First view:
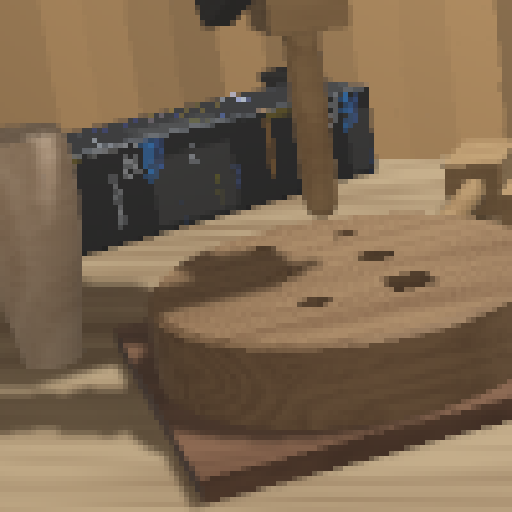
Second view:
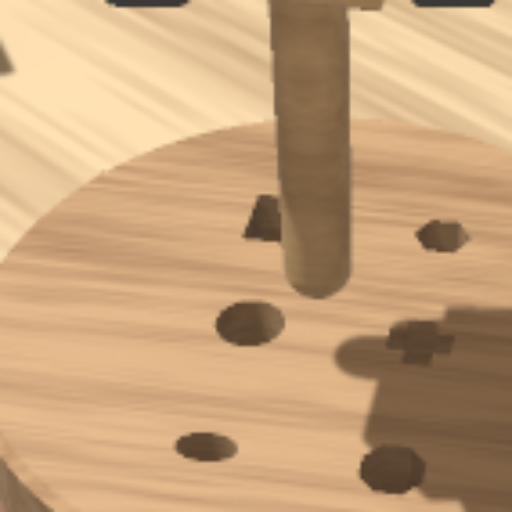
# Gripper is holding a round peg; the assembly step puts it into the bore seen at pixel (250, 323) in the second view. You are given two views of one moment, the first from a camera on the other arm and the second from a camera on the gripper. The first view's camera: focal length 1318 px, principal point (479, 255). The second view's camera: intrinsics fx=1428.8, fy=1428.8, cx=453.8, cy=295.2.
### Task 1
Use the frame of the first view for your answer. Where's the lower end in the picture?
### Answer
(323, 216)
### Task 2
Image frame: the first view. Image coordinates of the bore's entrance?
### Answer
(375, 255)
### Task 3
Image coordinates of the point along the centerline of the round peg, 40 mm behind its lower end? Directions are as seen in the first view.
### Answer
(299, 22)
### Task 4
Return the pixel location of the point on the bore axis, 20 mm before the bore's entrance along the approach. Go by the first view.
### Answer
(364, 163)
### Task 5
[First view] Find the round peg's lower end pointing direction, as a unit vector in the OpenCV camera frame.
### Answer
[0.08, 0.95, 0.31]
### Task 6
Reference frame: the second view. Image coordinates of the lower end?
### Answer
(318, 290)
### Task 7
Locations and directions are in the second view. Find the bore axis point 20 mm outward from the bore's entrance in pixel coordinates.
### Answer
(239, 181)
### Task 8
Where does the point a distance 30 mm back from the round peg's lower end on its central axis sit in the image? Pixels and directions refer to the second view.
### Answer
(310, 48)
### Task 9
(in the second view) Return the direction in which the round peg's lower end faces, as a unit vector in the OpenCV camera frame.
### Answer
[-0.04, 0.76, 0.65]
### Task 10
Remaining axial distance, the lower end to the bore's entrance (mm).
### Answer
9.5 mm
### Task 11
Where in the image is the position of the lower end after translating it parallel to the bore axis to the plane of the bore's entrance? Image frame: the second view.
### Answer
(320, 354)
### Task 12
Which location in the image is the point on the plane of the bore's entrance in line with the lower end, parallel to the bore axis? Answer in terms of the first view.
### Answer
(328, 259)
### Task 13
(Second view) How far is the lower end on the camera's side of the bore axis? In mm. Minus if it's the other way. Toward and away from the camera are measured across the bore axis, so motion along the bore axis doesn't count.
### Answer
6.0
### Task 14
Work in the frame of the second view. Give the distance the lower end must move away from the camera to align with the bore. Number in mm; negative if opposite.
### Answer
6.0
